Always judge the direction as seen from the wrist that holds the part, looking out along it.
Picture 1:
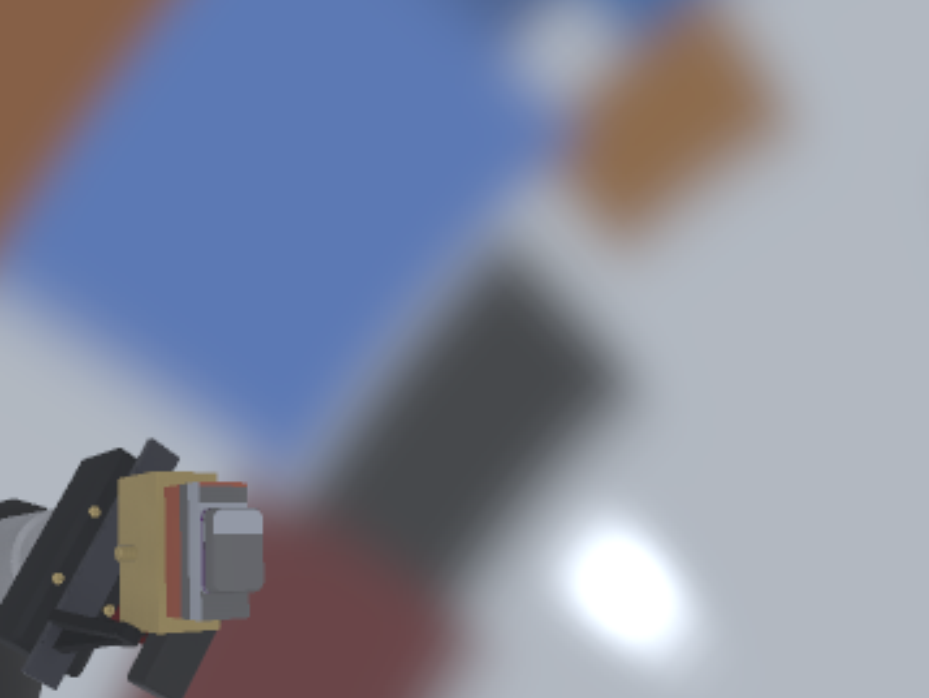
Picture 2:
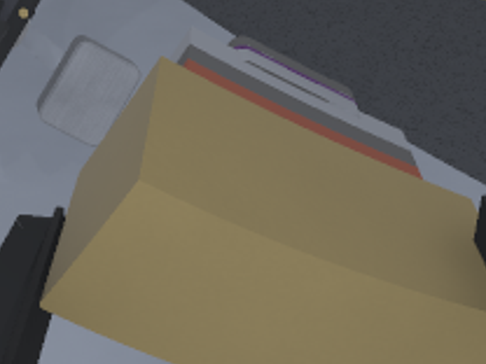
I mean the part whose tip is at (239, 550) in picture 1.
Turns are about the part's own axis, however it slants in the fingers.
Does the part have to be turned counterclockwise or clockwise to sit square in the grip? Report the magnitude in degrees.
Counterclockwise, 31.4°

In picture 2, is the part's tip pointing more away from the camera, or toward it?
Away

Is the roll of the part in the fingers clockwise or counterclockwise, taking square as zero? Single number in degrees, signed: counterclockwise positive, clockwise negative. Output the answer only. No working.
-31.4
